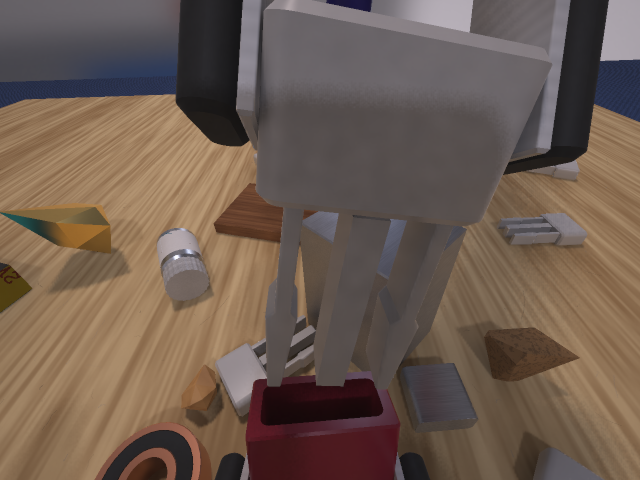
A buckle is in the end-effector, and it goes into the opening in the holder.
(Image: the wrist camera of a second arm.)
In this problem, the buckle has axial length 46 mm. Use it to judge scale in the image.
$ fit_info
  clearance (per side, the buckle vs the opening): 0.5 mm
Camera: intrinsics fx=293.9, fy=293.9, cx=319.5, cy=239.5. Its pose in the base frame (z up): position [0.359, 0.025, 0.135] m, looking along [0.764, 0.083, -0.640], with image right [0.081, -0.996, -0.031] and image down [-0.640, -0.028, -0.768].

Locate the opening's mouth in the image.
[321, 399]

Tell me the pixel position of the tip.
[326, 366]

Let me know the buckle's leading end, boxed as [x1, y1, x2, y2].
[266, 344, 388, 389]

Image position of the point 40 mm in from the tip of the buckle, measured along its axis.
[388, 106]

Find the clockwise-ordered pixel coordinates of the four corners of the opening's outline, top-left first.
[263, 385], [372, 377], [385, 415], [259, 426]

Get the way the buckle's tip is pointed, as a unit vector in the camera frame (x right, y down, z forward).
[-0.15, 0.87, 0.47]

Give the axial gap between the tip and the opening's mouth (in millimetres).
11 mm

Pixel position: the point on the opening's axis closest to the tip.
[321, 352]

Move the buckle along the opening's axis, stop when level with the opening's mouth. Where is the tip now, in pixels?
[326, 415]

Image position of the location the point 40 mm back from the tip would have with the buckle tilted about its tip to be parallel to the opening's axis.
[329, 103]

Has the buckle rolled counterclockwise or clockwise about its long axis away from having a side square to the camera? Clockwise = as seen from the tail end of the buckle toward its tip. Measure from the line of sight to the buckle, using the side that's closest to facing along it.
counterclockwise

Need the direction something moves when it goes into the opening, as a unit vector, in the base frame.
[-0.36, 0.00, -0.93]

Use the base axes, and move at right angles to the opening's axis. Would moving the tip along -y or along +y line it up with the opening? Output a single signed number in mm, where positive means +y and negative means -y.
1

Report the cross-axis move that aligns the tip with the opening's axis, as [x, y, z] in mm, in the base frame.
[3.1, 1.2, -1.2]

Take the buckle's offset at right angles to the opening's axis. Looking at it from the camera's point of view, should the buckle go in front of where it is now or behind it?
behind

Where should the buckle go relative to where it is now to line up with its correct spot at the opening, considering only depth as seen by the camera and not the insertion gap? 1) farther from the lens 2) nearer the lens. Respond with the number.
1

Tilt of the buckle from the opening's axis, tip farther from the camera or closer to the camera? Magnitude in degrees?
farther, 9.6°

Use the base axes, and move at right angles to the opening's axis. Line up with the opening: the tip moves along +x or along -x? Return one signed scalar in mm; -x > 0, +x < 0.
-3

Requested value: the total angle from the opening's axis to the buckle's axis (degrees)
12.8°
